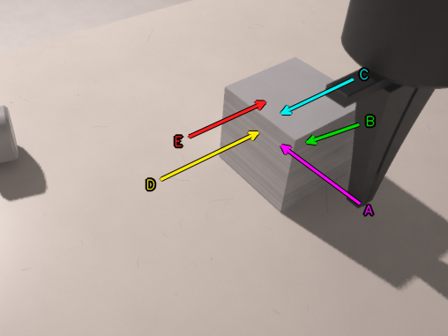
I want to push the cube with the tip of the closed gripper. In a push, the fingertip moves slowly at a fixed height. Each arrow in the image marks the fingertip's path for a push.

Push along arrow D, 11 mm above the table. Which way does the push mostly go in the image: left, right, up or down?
right

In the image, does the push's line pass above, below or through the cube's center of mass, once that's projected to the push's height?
Above it

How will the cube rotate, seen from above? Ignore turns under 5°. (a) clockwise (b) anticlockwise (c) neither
a
